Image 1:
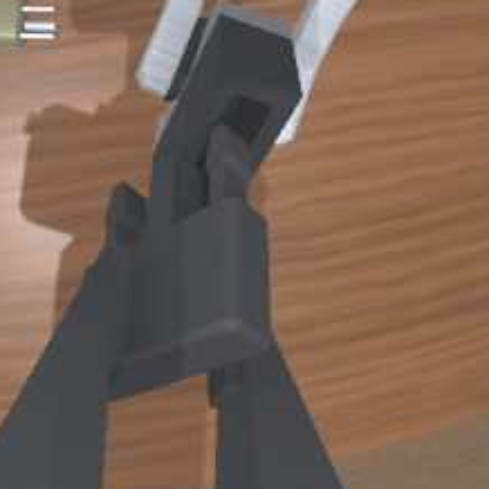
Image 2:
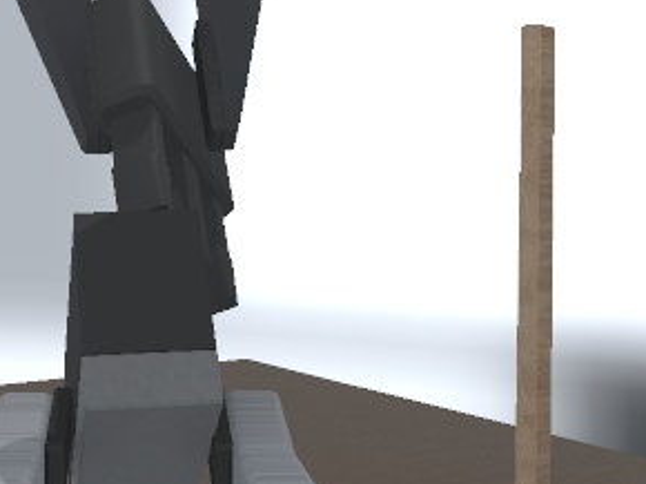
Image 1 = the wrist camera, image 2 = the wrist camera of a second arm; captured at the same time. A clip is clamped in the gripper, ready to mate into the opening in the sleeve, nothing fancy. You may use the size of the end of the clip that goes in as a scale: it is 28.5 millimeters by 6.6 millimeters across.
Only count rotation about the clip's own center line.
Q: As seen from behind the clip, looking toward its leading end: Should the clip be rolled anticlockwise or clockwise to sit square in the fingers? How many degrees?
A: Anticlockwise, 28.2°
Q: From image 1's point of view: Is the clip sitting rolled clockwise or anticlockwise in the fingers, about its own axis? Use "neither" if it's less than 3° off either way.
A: Clockwise
